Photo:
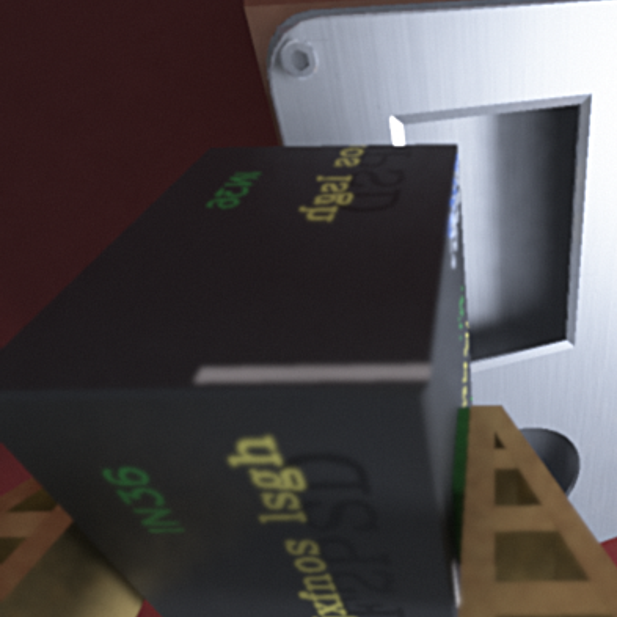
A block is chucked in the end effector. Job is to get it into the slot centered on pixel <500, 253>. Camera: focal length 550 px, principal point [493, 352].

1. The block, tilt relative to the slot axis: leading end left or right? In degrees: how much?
right, 20°
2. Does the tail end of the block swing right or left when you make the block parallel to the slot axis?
right
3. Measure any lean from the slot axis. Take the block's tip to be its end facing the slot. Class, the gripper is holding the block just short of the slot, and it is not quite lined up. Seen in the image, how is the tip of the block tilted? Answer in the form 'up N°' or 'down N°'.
up 5°
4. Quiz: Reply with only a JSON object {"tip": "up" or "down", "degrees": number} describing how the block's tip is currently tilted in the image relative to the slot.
{"tip": "up", "degrees": 5}
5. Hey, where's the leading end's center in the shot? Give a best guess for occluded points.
[367, 305]
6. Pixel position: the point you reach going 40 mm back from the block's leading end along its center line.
[311, 501]
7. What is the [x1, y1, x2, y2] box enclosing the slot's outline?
[402, 104, 583, 375]
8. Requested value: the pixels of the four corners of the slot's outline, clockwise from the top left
[402, 126], [583, 104], [568, 342], [432, 375]
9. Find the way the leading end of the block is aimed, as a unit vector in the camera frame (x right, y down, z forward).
[0.00, -0.65, 0.76]
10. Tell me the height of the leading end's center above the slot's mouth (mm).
18.6 mm
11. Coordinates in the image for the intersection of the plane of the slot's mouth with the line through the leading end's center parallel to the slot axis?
[351, 261]
